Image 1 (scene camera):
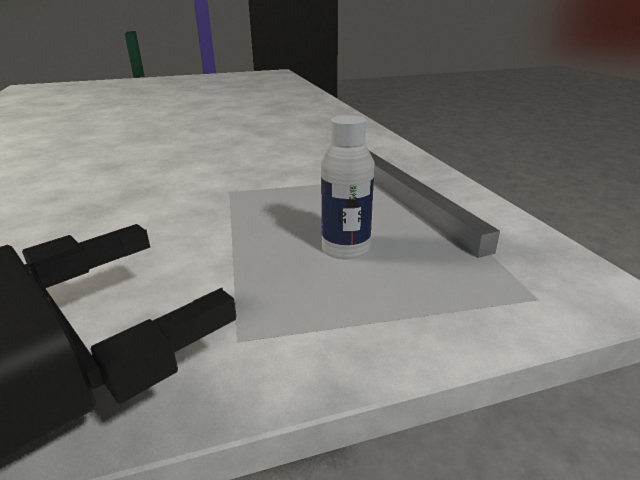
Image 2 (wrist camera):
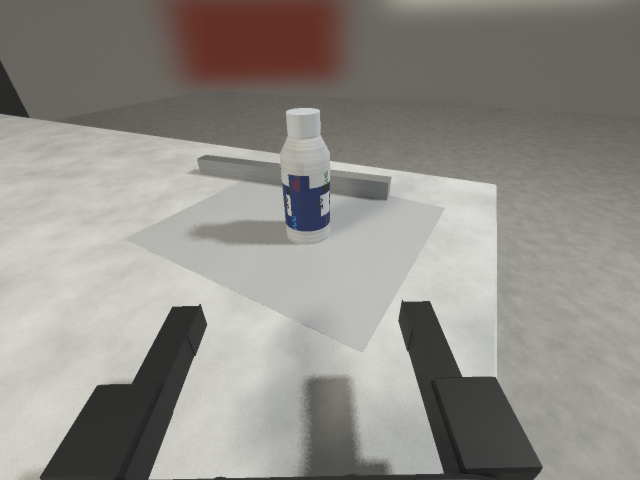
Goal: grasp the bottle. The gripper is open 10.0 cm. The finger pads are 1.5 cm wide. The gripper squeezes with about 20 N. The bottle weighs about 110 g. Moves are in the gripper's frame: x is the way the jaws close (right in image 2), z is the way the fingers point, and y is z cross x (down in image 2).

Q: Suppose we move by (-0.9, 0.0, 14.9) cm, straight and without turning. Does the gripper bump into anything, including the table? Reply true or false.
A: false

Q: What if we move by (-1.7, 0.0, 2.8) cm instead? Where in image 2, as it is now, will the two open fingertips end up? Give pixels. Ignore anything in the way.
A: (189, 279) and (360, 275)
